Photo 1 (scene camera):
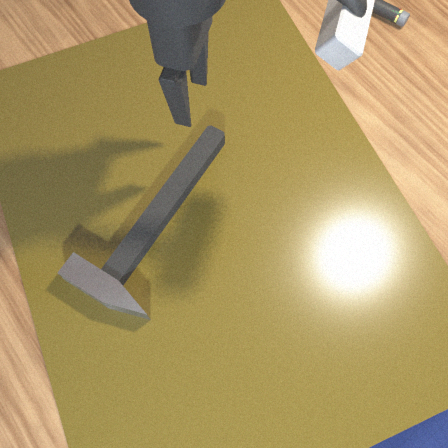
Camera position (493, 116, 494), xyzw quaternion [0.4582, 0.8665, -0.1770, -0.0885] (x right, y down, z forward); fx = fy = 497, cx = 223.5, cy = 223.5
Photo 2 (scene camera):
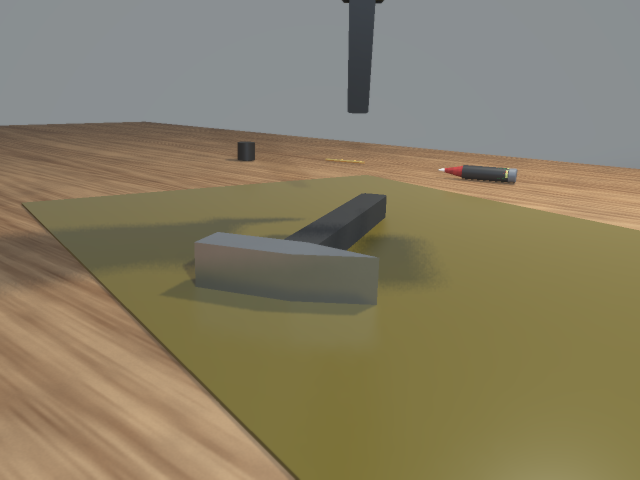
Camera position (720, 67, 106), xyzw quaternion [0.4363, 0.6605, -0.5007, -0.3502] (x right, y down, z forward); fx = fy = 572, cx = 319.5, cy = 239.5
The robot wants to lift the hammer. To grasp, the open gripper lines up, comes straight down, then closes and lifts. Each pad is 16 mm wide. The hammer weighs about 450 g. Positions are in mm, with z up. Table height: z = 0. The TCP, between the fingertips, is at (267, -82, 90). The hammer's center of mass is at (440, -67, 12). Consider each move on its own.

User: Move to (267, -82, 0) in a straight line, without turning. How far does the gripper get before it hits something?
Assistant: About 72 mm

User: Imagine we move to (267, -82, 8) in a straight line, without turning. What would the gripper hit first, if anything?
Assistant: The hammer

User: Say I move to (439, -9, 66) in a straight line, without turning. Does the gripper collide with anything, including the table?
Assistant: No.

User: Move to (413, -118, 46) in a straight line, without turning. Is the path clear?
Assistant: Yes.
